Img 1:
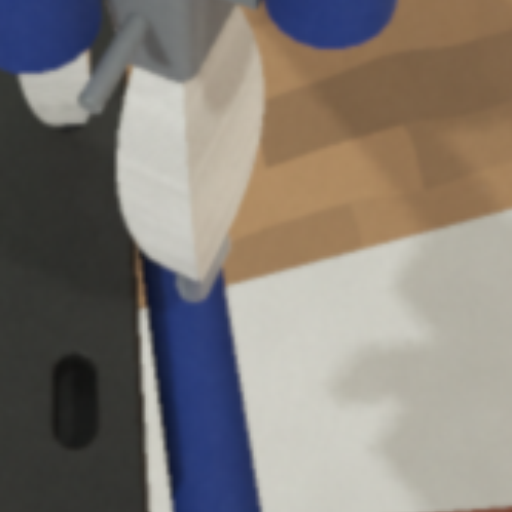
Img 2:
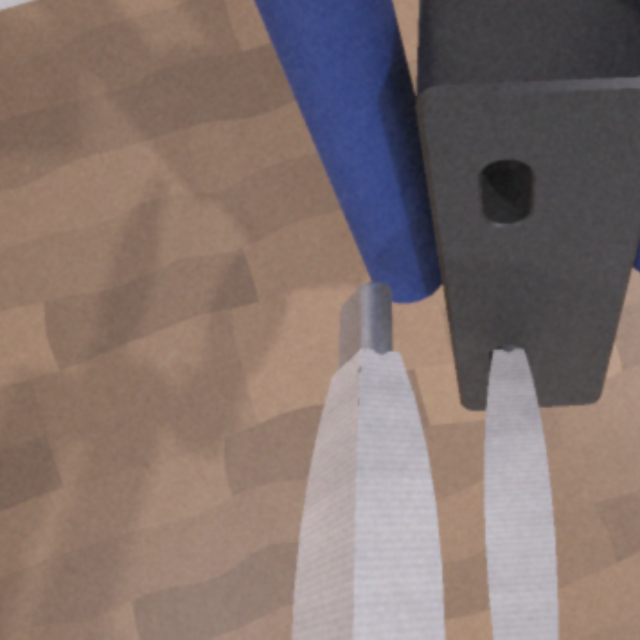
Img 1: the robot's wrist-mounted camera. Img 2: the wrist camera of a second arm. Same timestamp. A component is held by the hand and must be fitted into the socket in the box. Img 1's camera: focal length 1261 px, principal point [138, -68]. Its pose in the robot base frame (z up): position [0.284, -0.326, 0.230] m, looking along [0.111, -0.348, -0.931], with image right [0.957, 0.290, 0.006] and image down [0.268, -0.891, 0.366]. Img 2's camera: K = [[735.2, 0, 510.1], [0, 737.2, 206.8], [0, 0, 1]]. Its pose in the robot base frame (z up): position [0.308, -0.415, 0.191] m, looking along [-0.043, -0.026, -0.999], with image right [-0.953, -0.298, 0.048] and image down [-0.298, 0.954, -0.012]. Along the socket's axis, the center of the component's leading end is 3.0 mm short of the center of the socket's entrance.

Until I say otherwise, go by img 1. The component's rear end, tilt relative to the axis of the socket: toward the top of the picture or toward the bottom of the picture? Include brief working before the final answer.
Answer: Tip at [204, 268]
50 mm back along its center line: [181, 8]
If it were straight, that would be at [213, 59]
The difference has a component of 53.5 px toward the top of the picture
At about 11.74 px/mm, that's 53.5 / 11.74 = 4.6 mm
Its rear end leans asin(4.6 / 50) = 5° that way, so its tip points toward the bottom of the picture
=> up

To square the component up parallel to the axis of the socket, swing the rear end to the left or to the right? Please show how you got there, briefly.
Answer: Tip at [204, 268]
50 mm back along its center line: [181, 8]
If it were straight, that would be at [213, 59]
The difference has a component of 30.6 px to the left
At about 13.24 px/mm, that's 30.6 / 13.24 = 2.3 mm
Its rear end leans asin(2.3 / 50) = 3° that way, so its tip points to the right
=> right

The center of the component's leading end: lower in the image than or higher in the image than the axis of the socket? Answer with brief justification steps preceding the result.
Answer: Tip at [204, 268], socket at [74, 399]
Gap along the axis ≈ 3.0 mm
Pushed straight in, it lands at [203, 276]
Its miss has a component of 121.3 px toward the top of the picture
Scale that way ≈ 9.46 px/mm
Offset = 121.3 / 9.46 = 12.8 mm
=> higher

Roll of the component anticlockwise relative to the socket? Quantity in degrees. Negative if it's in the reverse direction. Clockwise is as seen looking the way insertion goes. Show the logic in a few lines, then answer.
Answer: Across its tip, its midline runs from [190, 262] to [217, 274]
Matched to the socket, that would run from [189, 269] to [219, 267]
So it's rolled about 30° clockwise
=> -30

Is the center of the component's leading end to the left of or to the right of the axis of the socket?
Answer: right

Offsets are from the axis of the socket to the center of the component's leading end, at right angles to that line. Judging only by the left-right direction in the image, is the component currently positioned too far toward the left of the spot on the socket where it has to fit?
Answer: No
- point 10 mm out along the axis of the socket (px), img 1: [67, 376]
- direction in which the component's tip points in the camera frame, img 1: [0.08, 0.61, 0.79]
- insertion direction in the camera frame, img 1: [0.03, 0.54, 0.84]
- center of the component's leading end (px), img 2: [365, 298]
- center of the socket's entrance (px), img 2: [506, 195]
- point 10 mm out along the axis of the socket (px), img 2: [513, 292]
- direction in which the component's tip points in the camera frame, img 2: [-0.10, -0.85, 0.52]
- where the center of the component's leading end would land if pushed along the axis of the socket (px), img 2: [367, 273]

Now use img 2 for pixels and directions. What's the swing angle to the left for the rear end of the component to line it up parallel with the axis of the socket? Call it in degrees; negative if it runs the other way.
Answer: 3

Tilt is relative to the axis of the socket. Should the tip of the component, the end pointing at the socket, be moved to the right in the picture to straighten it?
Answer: Yes
